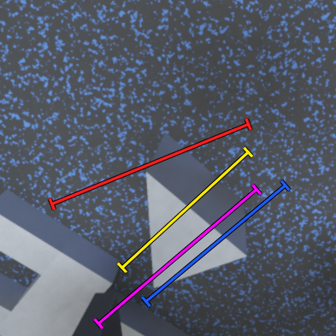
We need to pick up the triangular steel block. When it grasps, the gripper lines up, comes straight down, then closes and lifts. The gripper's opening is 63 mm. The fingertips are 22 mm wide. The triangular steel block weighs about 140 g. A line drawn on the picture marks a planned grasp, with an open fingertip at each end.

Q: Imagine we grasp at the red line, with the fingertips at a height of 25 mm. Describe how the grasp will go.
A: It's held firmly, and lifts cleanly.
